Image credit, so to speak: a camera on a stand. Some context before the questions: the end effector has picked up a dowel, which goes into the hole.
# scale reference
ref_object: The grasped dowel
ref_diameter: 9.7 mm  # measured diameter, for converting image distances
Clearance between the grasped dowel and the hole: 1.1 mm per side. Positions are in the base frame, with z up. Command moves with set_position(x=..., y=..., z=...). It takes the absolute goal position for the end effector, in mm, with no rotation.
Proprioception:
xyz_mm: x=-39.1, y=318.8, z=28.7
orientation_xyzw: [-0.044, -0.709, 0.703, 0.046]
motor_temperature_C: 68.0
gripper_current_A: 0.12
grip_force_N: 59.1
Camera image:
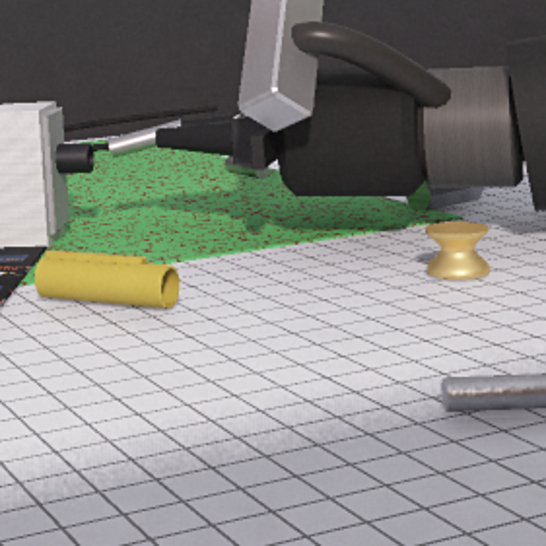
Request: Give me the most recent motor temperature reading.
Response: 68.0 C

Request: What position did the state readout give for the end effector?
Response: x=-39.1, y=318.8, z=28.7
